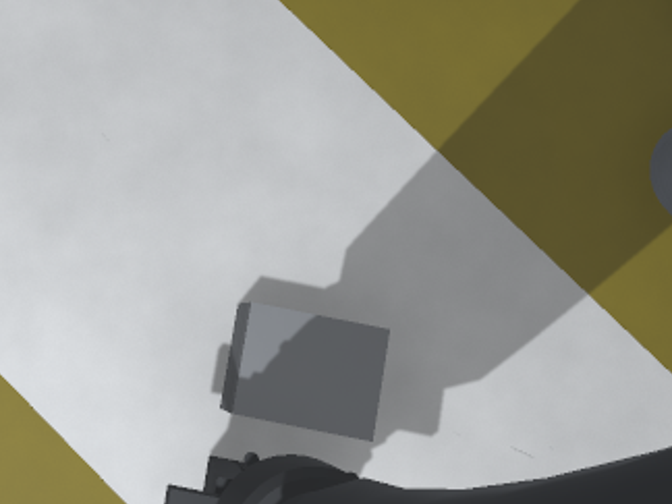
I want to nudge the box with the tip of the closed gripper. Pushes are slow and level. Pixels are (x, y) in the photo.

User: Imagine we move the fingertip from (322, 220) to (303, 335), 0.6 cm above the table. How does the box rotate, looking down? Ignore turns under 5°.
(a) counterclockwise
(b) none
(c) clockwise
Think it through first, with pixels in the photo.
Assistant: In the photo, it goes mostly down.
The center of mass is at (302, 369). Projected to the push's height, it's at (297, 369).
The push's line passes through the center of mass.
Pushing down, through the center of mass, slides it with almost no turn.
Answer: b
